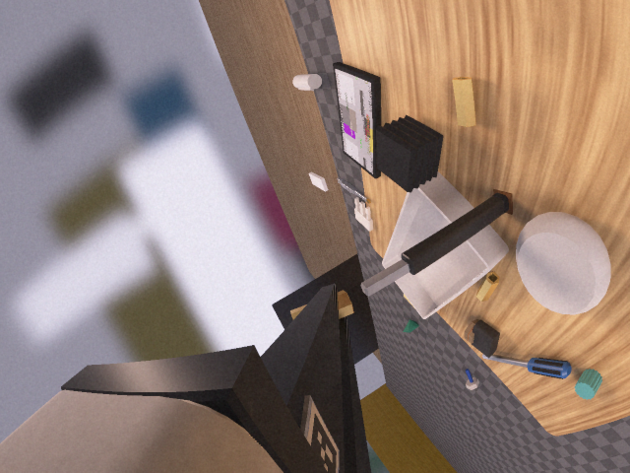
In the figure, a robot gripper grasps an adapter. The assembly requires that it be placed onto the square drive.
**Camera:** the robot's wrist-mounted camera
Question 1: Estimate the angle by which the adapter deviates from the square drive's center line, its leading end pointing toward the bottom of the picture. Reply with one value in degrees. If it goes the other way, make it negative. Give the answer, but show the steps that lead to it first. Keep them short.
Leading end at (348, 301)
10 mm back along its center line: (331, 308)
If it were straight, that would be at (332, 310)
The difference has a component of 2.1 px toward the top of the picture
At about 1.87 px/mm, that's 2.1 / 1.87 = 1.1 mm
Its tail end leans asin(1.1 / 10) = 6° that way, so its leading end points toward the bottom of the picture
=> +6
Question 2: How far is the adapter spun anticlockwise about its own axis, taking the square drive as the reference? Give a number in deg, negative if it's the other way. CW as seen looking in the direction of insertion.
-6
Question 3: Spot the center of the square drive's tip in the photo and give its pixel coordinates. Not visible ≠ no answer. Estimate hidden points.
(363, 290)
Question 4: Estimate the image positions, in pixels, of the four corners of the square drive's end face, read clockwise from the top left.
(360, 284), (364, 289), (366, 296), (362, 291)
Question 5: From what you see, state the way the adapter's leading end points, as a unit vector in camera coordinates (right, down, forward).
[0.93, -0.34, 0.14]
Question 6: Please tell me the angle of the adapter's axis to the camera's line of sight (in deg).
80
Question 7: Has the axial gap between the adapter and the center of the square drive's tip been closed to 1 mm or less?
No
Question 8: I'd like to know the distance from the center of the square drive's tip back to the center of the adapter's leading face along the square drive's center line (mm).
10.1
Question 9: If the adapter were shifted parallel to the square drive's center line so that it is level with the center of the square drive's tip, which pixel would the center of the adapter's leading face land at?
(364, 292)
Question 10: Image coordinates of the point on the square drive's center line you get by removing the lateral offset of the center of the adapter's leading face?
(347, 299)
